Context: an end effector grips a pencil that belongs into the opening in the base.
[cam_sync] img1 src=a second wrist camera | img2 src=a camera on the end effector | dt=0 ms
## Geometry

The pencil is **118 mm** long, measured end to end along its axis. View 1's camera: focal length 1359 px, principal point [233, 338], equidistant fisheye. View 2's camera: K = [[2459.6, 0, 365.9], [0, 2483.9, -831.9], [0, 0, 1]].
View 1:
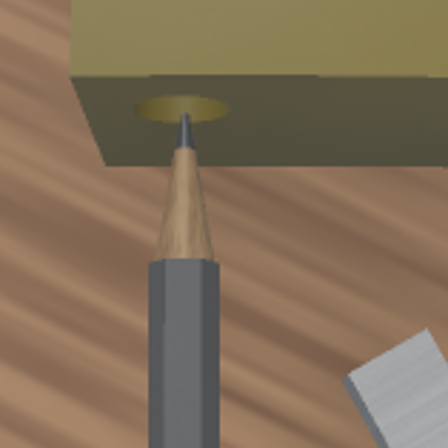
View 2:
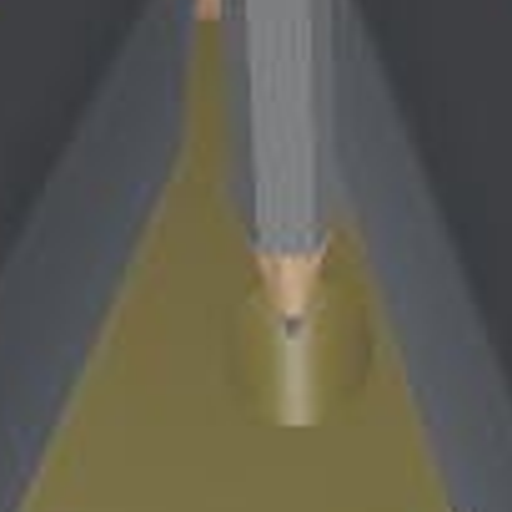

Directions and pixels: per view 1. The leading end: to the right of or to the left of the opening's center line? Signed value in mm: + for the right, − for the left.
0.5

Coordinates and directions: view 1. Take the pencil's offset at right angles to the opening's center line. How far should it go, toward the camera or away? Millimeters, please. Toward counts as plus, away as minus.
+1.2 mm

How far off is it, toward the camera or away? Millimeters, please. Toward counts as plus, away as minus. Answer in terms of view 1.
-1.2 mm

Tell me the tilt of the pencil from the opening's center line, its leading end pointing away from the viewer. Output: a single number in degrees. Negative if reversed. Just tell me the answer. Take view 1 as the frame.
0

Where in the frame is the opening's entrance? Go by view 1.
[181, 109]

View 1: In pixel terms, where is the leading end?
[185, 114]

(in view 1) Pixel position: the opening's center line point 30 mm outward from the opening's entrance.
[179, 400]

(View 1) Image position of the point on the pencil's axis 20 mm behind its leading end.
[184, 304]

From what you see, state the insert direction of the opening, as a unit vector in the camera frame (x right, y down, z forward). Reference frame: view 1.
[0.00, -0.99, 0.10]

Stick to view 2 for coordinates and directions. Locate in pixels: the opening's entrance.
[298, 350]

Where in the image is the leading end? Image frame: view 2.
[292, 331]

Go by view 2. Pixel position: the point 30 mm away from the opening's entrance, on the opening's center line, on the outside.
[290, 103]

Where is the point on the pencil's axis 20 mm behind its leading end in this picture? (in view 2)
[287, 172]

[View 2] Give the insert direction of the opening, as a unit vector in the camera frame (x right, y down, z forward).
[0.00, 0.79, 0.61]

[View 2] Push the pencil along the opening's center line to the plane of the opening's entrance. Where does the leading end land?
[292, 332]

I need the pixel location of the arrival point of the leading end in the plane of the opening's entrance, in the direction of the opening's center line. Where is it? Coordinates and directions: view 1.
[185, 112]
